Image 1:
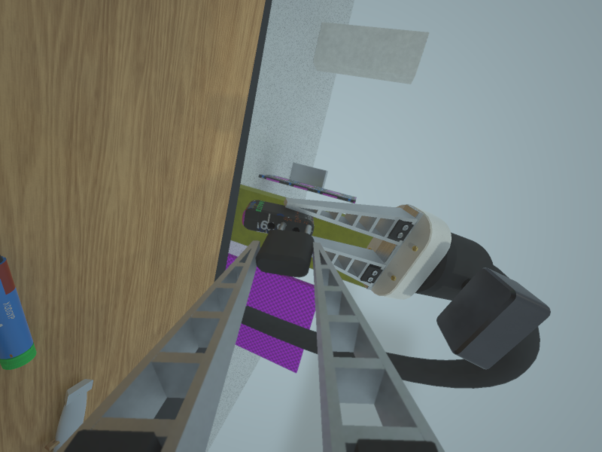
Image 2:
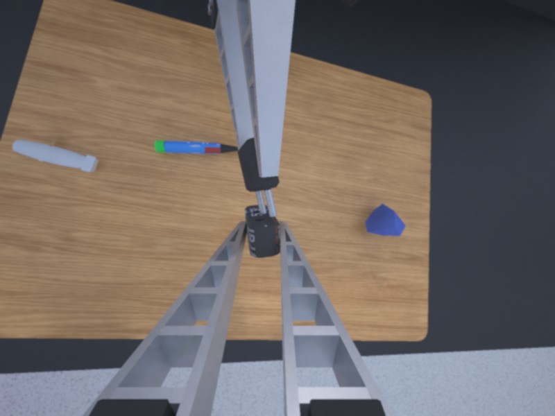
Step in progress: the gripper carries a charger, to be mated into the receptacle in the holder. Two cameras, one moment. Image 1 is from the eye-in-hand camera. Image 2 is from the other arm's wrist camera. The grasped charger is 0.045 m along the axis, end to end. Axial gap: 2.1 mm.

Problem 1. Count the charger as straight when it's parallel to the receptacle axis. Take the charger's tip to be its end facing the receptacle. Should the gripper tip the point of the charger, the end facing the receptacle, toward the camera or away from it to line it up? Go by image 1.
Away from it
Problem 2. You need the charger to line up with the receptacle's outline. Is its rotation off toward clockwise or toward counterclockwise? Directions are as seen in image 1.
It's off toward counterclockwise.
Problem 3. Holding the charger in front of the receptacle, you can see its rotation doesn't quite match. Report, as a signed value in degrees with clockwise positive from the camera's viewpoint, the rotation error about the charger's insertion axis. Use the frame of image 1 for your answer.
-11 degrees
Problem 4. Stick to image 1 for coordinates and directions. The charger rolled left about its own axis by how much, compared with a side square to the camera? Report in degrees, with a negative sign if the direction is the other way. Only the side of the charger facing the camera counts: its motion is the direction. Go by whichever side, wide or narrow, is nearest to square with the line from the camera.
+17
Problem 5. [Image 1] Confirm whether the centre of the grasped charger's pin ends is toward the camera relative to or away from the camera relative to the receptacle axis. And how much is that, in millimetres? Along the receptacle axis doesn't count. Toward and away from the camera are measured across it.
4.7 mm toward
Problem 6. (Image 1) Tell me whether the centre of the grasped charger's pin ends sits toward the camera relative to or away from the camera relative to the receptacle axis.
Toward
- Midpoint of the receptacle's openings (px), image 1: (283, 228)
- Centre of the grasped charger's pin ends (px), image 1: (296, 225)
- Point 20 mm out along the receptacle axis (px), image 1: (281, 242)
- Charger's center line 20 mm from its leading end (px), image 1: (290, 241)
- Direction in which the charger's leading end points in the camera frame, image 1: [0.19, -0.51, 0.84]
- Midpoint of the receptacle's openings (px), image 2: (258, 215)
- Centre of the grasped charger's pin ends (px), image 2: (268, 215)
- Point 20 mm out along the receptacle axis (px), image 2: (256, 185)
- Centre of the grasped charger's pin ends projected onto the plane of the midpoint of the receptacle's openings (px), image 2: (268, 218)
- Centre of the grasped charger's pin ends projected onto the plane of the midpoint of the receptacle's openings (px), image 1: (296, 224)
